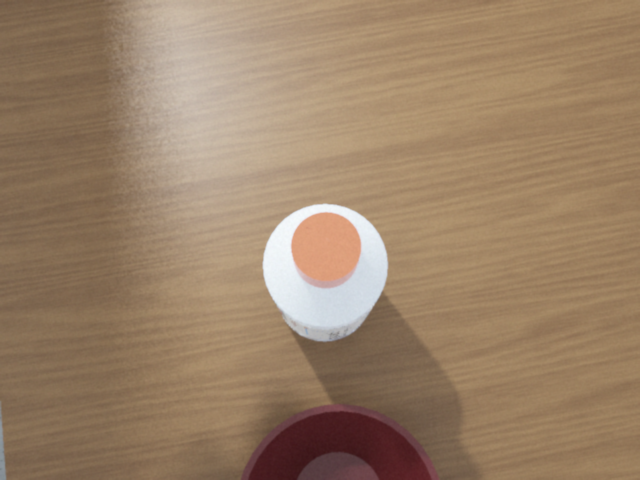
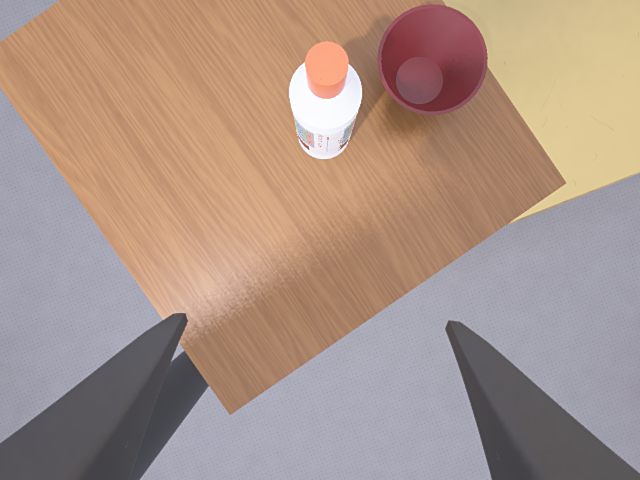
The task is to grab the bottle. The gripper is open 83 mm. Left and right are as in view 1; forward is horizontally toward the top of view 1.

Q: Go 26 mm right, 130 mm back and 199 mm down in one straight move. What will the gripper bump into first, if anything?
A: Nothing
